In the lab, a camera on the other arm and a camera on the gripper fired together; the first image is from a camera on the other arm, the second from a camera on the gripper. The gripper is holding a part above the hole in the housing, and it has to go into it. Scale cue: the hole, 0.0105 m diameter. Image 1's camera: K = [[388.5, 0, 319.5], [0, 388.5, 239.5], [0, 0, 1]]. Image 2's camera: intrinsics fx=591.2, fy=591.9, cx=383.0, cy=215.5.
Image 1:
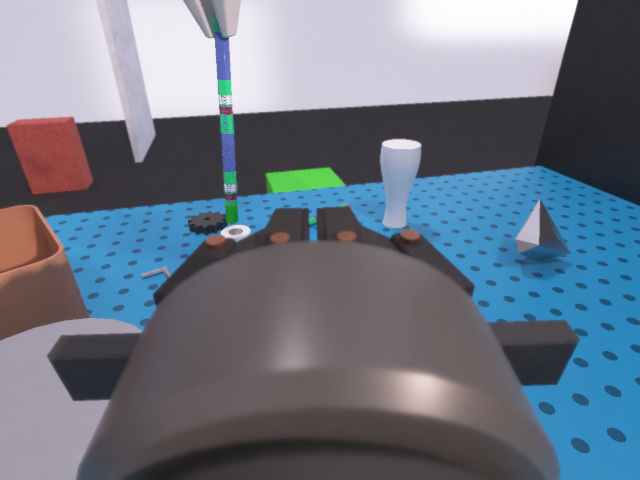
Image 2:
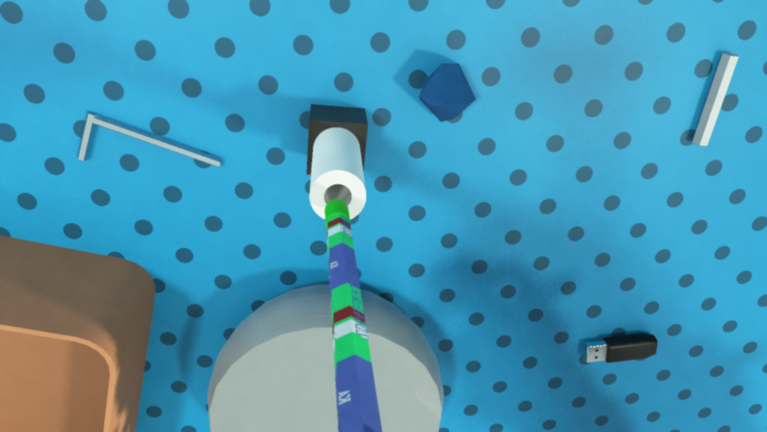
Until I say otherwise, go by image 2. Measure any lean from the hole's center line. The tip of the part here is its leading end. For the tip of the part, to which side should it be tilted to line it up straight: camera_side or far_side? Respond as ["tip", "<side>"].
["tip", "camera_side"]
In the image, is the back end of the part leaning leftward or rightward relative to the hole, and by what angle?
Rightward, 1.8°
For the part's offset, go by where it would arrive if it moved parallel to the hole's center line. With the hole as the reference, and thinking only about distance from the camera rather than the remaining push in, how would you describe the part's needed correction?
Closer to the camera
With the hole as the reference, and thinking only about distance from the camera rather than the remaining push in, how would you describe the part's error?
Further from the camera than the target
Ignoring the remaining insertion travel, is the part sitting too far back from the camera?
Yes.
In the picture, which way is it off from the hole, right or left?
left
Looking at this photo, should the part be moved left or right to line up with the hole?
It should be moved right.
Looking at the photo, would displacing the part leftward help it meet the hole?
No
